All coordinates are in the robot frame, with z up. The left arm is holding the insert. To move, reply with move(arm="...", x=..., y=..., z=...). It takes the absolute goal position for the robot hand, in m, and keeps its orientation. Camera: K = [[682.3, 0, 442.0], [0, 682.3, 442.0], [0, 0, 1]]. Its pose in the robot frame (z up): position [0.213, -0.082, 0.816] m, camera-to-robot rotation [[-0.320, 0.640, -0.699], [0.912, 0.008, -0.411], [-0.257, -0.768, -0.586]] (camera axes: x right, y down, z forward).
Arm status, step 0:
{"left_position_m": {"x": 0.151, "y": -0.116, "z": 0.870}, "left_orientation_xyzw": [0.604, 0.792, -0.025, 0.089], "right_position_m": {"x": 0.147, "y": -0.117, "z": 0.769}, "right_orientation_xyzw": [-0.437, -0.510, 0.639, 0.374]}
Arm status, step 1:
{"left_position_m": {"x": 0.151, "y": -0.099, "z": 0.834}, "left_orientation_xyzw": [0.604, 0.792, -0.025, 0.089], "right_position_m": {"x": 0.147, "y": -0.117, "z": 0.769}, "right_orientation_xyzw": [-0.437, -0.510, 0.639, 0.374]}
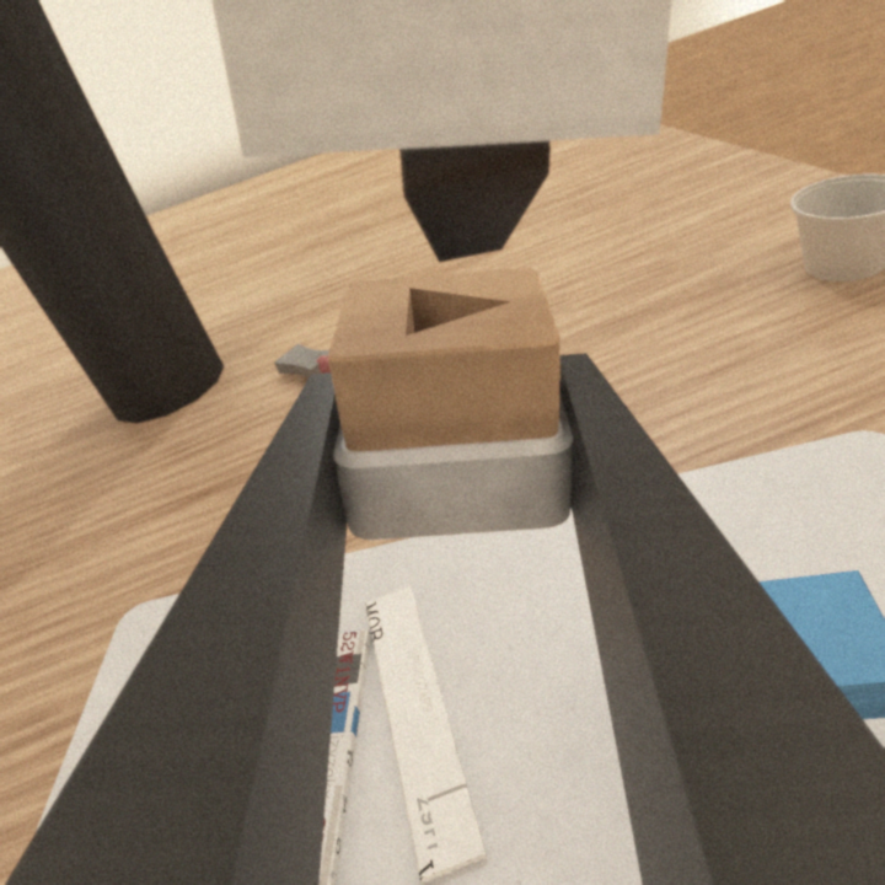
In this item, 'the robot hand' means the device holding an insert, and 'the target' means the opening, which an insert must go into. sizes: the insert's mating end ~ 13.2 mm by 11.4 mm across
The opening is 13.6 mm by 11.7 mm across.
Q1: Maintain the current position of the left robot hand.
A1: move(arm="left", x=0.151, y=-0.099, z=0.834)
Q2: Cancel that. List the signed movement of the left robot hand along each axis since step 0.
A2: {"x": 0.000, "y": 0.017, "z": -0.036}
